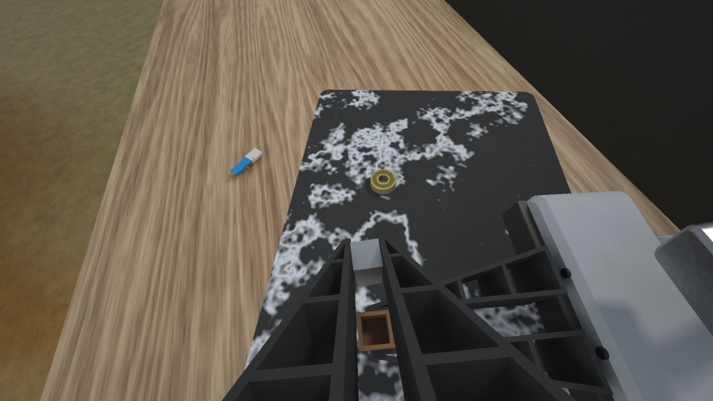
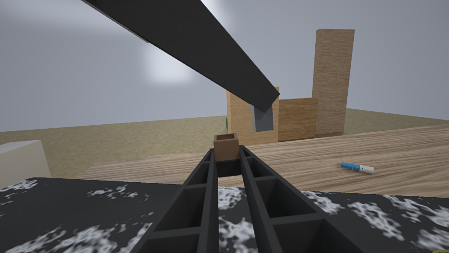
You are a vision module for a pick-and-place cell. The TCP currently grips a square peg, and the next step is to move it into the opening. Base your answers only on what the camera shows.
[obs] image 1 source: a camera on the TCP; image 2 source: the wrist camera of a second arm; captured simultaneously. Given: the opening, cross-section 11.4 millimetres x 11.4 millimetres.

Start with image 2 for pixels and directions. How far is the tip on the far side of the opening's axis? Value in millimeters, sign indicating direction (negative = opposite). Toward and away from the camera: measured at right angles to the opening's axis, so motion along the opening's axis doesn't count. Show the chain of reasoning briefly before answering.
Tip at [262, 129], opening at [225, 136]
Gap along the axis ≈ 2.2 mm
Pushed straight in, it lands at [262, 132]
Its miss has a component of 1.3 px farther from the camera
Scale that way ≈ 0.42 px/mm
Offset = 1.3 / 0.42 = 3.1 mm
=> 3.1

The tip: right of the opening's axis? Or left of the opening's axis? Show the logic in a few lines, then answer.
Tip at [262, 129], opening at [225, 136]
Gap along the axis ≈ 2.2 mm
Pushed straight in, it lands at [262, 132]
Its miss has a component of 37.4 px right
Scale that way ≈ 1.58 px/mm
Offset = 37.4 / 1.58 = 23.7 mm
=> right
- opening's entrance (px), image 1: [375, 329]
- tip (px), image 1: [368, 272]
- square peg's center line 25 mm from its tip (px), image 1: [366, 256]
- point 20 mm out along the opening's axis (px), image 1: [374, 325]
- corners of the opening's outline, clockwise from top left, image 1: [360, 316], [386, 314], [390, 343], [363, 346]
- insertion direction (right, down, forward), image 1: [0.06, 0.48, 0.87]
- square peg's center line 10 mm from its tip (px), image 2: [261, 113]
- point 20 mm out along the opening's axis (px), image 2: [221, 105]
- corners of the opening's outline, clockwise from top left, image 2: [216, 135], [233, 133], [235, 138], [216, 140]
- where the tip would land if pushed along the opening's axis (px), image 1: [368, 274]
